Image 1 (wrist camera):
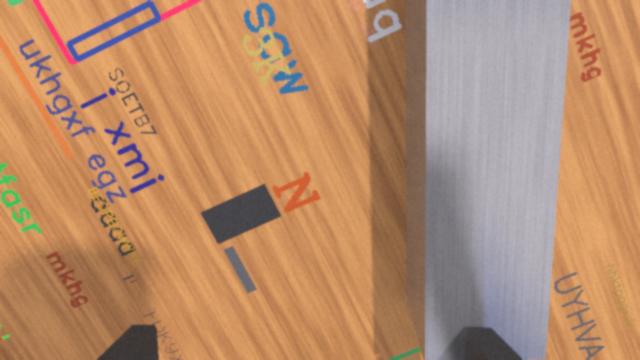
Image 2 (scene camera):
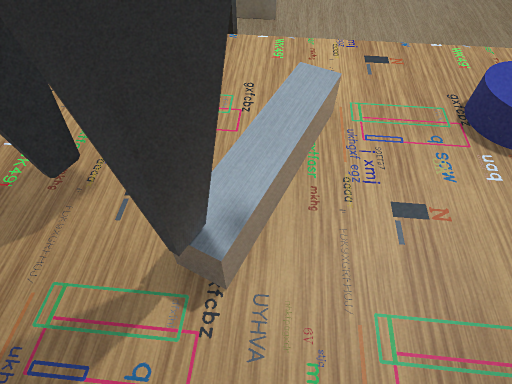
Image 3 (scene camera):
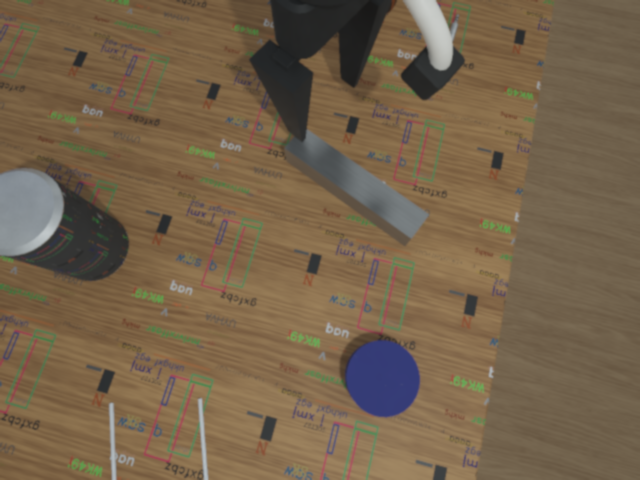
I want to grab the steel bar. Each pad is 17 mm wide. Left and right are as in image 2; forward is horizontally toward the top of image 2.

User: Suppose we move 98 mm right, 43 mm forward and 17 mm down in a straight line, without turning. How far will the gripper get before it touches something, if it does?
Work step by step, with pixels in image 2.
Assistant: Path of the gripper's tip: (121, 199) to (318, 156)
Height above the table: 32 mm to 15 mm
After 6 mm, a finger hits the steel bar at (194, 248).
Answer: About 6 mm
